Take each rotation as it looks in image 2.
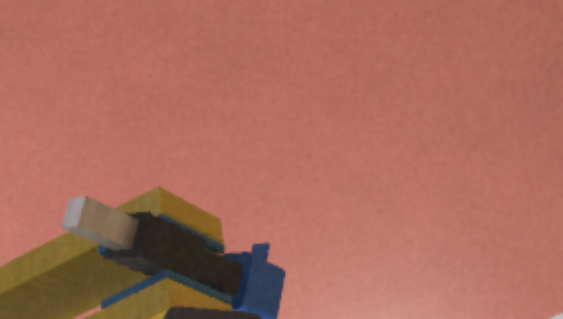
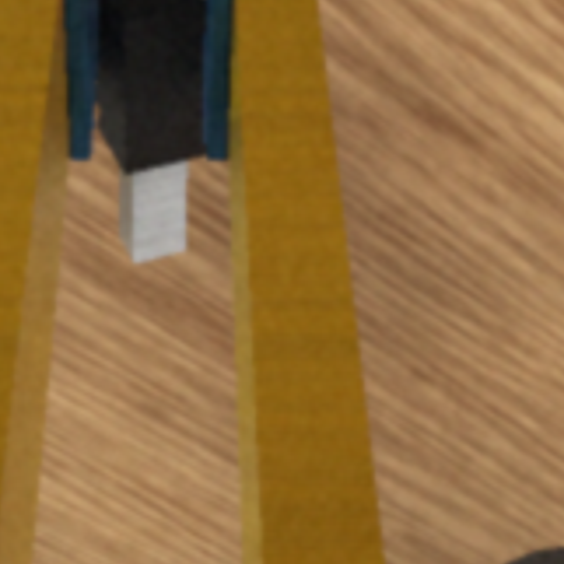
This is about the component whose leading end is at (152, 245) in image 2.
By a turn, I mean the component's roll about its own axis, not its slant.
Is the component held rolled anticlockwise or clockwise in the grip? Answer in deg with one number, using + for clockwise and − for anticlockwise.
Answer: -22.1

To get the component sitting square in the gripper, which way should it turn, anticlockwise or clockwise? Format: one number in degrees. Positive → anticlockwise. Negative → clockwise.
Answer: -22.1
